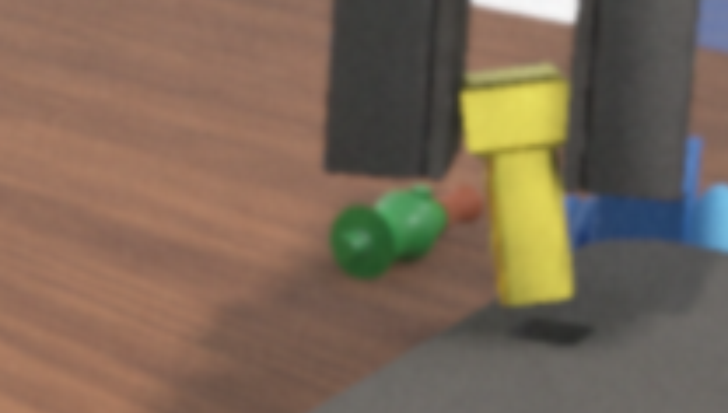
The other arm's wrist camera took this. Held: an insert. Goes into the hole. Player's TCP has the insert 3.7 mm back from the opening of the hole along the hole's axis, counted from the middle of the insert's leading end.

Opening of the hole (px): [551, 331]
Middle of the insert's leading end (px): [535, 294]
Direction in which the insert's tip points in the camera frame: [0.09, 0.99, 0.11]
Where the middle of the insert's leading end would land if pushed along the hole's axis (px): [533, 324]

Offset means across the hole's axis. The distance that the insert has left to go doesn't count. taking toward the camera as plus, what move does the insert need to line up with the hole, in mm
+2.3 mm

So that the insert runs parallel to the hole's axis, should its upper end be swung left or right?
Right

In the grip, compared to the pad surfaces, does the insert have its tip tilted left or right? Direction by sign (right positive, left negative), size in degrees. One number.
+11

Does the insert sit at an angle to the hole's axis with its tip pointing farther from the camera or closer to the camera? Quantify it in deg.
4° closer

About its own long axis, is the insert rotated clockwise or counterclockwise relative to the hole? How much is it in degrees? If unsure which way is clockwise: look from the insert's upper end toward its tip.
28° counterclockwise

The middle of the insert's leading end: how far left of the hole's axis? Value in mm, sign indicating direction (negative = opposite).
+2.1
